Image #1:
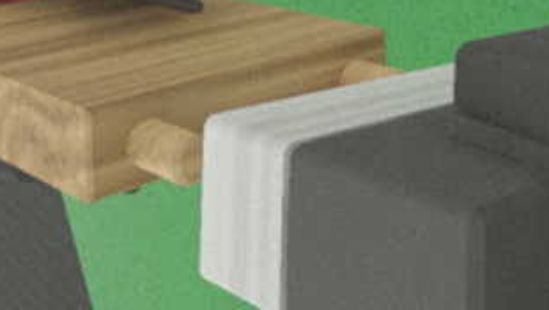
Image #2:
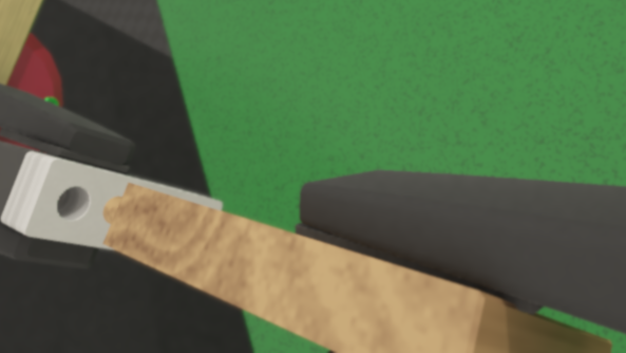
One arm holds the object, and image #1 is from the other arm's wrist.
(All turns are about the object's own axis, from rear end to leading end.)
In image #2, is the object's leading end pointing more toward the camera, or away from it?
away
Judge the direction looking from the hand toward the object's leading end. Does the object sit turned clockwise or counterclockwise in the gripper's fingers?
clockwise
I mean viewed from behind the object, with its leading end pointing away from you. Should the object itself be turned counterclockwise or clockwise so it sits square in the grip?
counterclockwise
